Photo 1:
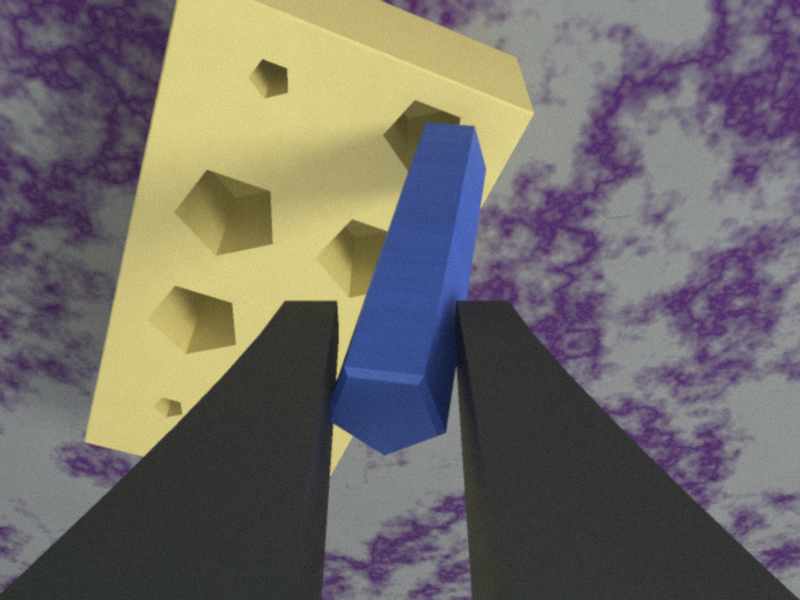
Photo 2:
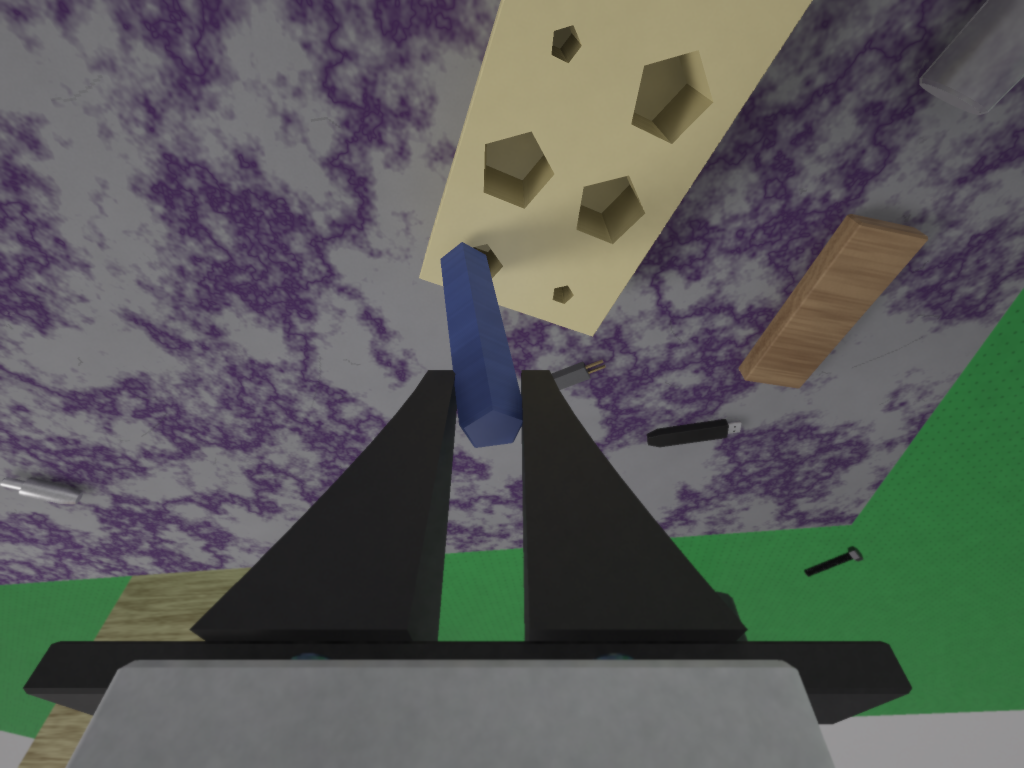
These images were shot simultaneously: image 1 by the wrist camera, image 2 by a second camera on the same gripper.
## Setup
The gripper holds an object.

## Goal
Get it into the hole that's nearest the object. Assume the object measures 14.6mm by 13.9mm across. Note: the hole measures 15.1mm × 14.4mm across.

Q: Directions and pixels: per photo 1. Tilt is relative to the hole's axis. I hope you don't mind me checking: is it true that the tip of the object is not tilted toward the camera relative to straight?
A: Yes
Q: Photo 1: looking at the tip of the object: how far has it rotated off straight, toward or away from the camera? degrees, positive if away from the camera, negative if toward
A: +3°
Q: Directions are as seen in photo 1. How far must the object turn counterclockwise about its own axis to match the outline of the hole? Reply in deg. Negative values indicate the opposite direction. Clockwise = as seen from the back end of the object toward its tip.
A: -22
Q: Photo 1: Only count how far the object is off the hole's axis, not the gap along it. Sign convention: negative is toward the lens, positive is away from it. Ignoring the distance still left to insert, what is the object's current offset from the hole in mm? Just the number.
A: 3
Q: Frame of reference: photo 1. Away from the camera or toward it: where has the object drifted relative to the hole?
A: Away from it
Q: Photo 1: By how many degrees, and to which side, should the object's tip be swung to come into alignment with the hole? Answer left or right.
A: 9 degrees, left
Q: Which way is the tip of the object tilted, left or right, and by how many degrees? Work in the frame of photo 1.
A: Right, 9 degrees
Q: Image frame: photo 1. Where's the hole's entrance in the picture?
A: [424, 137]
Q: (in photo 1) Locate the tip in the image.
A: [449, 153]
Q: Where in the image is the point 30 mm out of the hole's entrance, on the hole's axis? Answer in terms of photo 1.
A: [428, 224]
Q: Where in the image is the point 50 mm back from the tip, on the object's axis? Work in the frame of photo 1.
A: [409, 310]
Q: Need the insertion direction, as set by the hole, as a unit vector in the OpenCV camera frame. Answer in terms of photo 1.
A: [0.01, -0.62, 0.78]
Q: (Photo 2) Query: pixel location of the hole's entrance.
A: [479, 264]
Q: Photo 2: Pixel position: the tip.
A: [463, 262]
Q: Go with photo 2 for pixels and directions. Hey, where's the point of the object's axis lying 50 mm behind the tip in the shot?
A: [482, 368]
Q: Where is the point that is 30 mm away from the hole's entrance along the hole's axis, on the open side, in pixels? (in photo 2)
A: [474, 317]
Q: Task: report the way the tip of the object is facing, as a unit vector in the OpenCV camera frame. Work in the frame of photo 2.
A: [-0.17, -0.70, 0.69]
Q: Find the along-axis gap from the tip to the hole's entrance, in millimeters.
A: 2 mm
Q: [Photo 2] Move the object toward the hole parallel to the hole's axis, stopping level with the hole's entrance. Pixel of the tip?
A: [464, 259]
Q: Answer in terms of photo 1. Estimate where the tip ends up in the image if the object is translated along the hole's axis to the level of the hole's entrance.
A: [448, 147]
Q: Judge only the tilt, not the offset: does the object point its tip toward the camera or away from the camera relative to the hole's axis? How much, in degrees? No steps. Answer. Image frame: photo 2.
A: toward, 1°
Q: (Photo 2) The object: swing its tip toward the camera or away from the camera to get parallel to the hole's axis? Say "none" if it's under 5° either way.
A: none
